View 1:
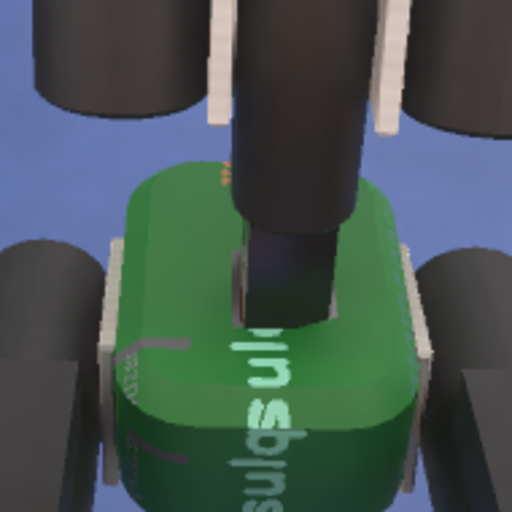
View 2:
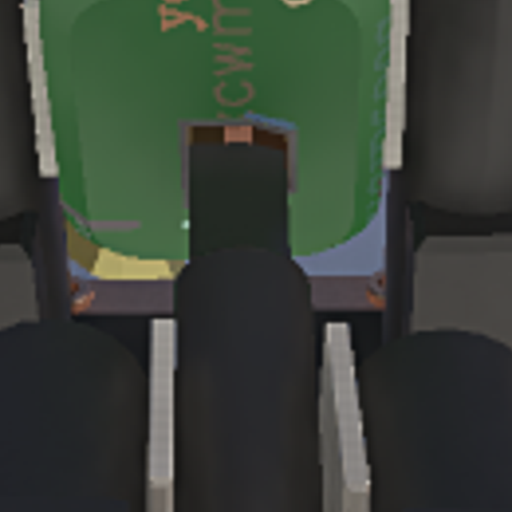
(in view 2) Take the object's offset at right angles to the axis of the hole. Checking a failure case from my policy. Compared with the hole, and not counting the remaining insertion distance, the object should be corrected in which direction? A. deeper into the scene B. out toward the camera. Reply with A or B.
B

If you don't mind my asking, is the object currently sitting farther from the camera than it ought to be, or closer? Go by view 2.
farther

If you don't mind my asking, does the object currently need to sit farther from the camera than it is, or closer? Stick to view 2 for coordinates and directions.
closer
